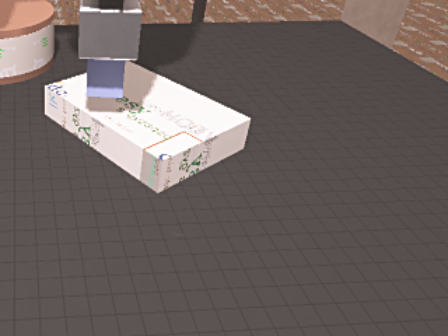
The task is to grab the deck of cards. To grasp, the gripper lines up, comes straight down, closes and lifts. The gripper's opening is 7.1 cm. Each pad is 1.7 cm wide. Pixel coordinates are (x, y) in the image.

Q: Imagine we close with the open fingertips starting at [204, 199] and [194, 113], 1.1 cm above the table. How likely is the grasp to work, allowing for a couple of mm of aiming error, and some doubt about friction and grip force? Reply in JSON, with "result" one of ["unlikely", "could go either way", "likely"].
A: {"result": "unlikely"}
